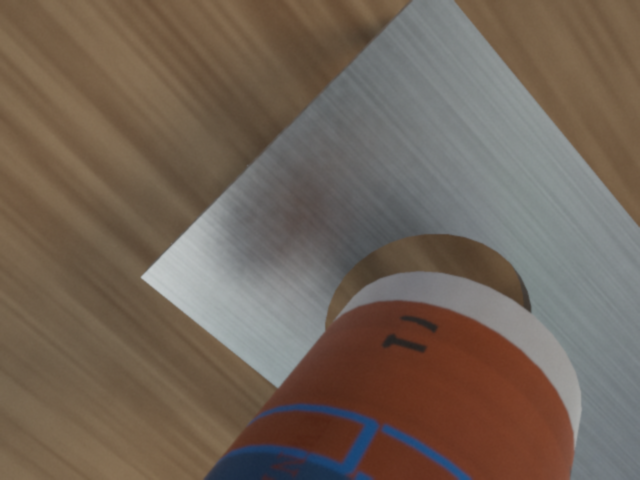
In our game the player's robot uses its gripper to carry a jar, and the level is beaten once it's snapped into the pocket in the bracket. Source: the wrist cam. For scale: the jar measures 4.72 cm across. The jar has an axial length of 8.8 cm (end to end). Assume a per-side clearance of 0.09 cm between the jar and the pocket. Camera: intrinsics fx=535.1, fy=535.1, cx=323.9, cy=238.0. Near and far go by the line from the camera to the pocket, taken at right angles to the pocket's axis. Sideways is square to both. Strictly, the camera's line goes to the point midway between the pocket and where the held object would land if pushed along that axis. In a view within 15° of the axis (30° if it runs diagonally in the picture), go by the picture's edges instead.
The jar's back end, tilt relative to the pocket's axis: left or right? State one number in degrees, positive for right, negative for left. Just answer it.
-31

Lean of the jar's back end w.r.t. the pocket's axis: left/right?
left

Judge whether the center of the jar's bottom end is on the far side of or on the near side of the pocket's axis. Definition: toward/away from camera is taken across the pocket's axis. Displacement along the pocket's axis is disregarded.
near side

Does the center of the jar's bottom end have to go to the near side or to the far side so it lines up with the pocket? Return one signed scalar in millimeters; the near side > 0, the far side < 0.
-4.2

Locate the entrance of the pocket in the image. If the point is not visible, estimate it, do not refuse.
(428, 330)

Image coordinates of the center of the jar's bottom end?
(449, 371)

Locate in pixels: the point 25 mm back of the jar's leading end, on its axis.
(402, 471)

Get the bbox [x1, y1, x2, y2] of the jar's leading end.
[350, 276, 569, 455]

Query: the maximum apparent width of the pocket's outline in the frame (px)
208 px

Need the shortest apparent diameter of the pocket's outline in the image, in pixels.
177 px

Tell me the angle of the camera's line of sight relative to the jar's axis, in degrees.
45°

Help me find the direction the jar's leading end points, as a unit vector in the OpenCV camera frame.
[0.48, -0.45, 0.75]

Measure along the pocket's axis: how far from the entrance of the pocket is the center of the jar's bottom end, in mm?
22.6 mm

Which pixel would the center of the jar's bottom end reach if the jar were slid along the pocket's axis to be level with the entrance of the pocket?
(427, 314)

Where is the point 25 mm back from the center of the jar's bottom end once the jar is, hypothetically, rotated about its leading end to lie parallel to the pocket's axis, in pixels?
(487, 469)
